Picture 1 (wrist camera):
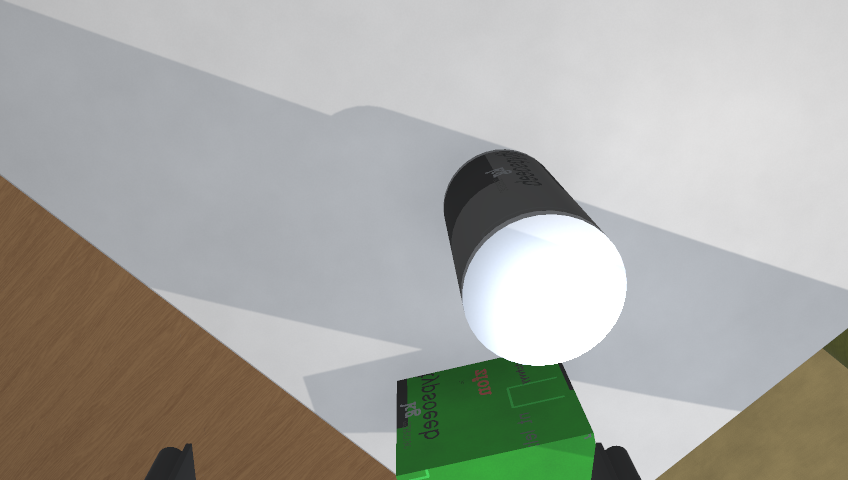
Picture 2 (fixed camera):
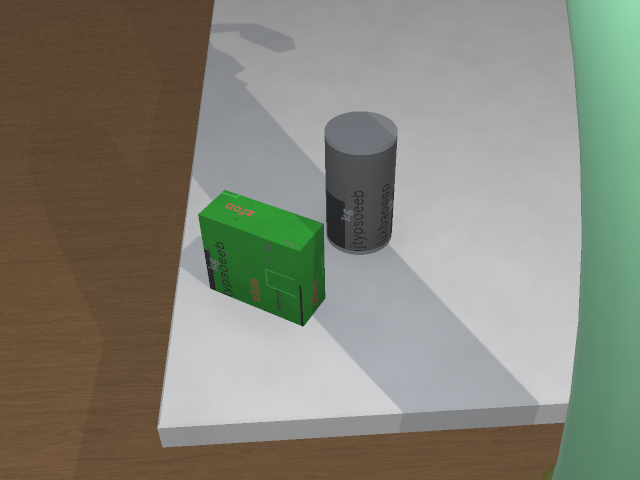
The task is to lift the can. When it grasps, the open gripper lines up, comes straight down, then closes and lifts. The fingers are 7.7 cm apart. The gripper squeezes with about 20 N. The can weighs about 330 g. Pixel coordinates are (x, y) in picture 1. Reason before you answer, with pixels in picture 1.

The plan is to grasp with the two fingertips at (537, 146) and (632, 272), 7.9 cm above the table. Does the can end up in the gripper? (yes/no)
Way in: clear.
The fingers overlap it by 4.3 cm from their tips.
They only catch its edge, so the first finger pushes it aside.
Answer: no
